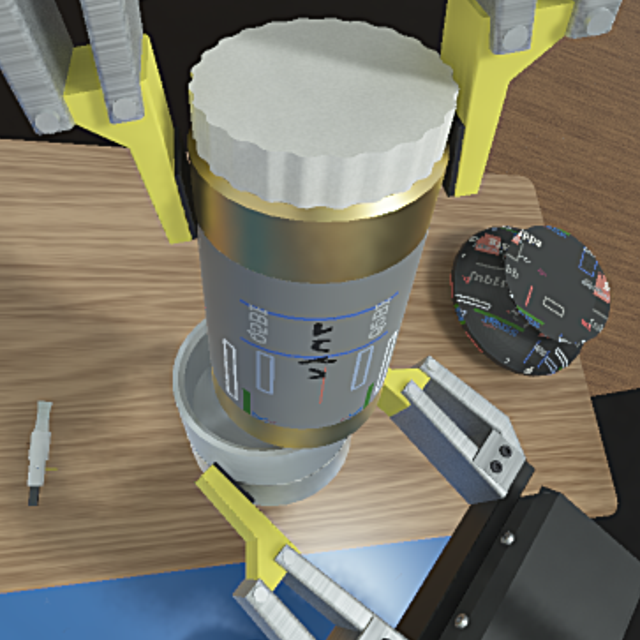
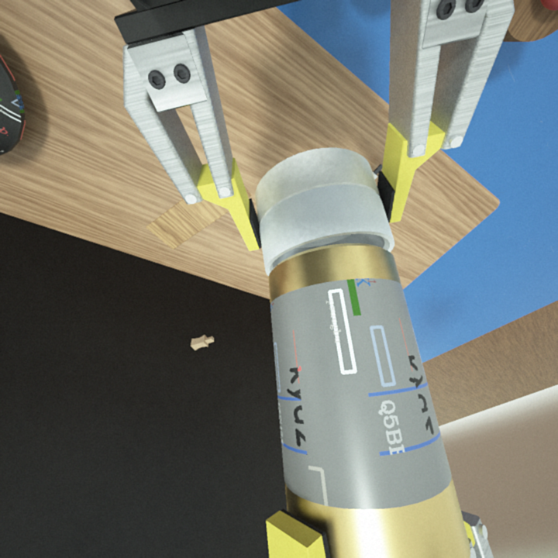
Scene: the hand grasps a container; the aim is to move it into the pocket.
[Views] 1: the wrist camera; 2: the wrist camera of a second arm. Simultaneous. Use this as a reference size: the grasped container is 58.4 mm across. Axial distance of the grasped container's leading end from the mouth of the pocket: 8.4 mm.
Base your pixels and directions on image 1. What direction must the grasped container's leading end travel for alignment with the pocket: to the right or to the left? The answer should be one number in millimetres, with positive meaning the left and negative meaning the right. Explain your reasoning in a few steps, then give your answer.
Leading end at [296, 373], pocket at [263, 369]
Gap along the axis ≈ 8.4 mm
Pushed straight in, it lands at [296, 386]
Its miss has a component of 31.9 px to the right
Scale that way ≈ 2.74 px/mm
Offset = 31.9 / 2.74 = 11.6 mm
=> 11.6

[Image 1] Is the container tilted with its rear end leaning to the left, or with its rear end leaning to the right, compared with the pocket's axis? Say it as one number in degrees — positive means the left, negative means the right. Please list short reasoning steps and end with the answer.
Leading end at [296, 373]
50 mm back along its center line: [304, 277]
If it were straight, that would be at [292, 280]
The difference has a component of 12.3 px to the right
At about 3.5 px/mm, that's 12.3 / 3.5 = 3.5 mm
Its rear end leans asin(3.5 / 50) = 4° that way, so its leading end points to the left
=> -4

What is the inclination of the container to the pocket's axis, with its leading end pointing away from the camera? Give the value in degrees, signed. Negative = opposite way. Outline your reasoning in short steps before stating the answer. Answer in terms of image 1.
If it were straight, the container would be seen about 32° from end-on
It's seen about 33° from end-on
Its rear end leans 33 - 32 = 1° further from the camera, so its leading end points nearer to the camera
=> -1

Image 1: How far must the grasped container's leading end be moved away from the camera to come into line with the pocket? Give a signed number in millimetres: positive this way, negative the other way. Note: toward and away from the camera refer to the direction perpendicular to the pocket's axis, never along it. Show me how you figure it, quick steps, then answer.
Image 1: leading end at [296, 373], pocket at [263, 369]
Image 2: leading end at [329, 269], pocket at [328, 262]
Let g be the gap along the axis, d the offset away from image 1's camera, and s the offset to the right in image 1
s ≈ 11.6 mm
In image 1 it looks -2.6 mm out along the axis: 0.54 g + 0.84 d - 0.04 s = -2.6
In image 2 it looks 3.5 mm out along the axis: 0.95 g + 0.19 d - 0.26 s = 3.5
Solving: g = 8.5 mm, d = -8.0 mm
=> 8.0
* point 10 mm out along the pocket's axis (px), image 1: [261, 354]
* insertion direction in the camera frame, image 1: [0.10, 0.65, 0.75]
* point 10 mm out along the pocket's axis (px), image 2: [332, 279]
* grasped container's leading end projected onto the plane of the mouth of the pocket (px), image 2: [325, 253]
